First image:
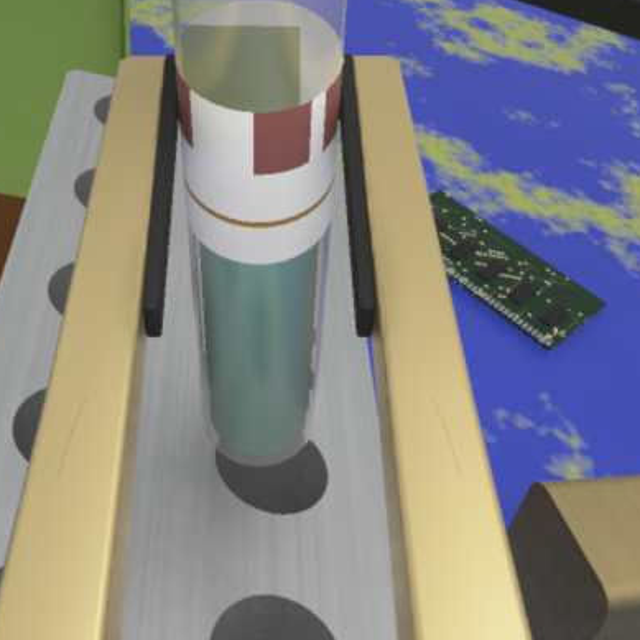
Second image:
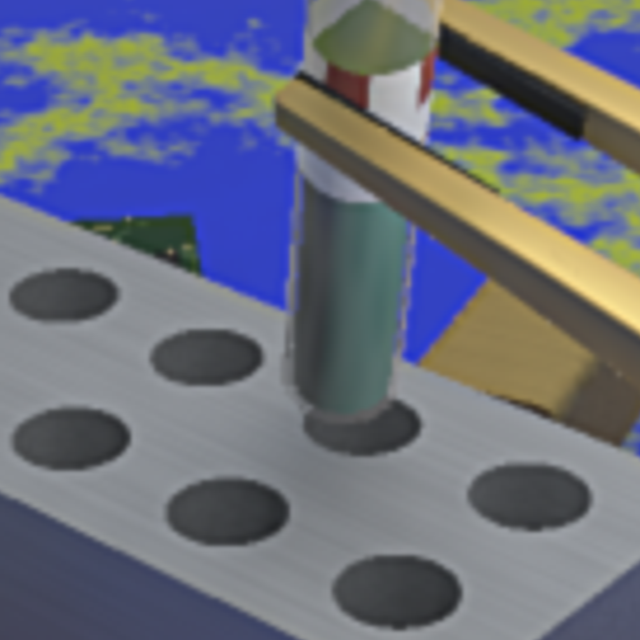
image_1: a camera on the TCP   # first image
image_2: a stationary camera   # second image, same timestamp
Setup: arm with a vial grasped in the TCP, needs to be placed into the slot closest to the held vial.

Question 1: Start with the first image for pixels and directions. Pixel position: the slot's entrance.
[271, 464]
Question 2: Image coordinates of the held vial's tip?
[259, 413]
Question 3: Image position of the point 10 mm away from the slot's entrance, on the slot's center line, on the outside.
[286, 423]
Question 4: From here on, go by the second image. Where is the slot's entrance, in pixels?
[362, 423]
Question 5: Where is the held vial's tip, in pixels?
[340, 380]
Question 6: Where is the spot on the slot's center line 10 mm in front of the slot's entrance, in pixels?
[362, 372]
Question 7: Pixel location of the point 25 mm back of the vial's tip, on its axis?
[349, 283]
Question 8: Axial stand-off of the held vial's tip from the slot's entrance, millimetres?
10.4 mm
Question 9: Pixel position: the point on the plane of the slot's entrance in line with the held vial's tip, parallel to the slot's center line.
[340, 434]
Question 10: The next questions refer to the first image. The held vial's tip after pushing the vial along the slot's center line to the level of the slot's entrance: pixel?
[244, 456]
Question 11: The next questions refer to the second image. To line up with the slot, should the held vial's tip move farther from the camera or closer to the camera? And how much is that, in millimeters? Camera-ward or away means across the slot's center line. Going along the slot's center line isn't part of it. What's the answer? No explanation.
3.4 mm farther
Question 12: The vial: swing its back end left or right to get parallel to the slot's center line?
Left
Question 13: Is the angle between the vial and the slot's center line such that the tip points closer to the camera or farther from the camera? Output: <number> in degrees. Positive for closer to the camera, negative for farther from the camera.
-20.6
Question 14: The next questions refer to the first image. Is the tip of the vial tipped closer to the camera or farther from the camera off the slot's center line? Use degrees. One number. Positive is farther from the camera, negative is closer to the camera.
18.8
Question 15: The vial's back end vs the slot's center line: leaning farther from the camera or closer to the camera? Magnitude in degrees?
18.8° closer
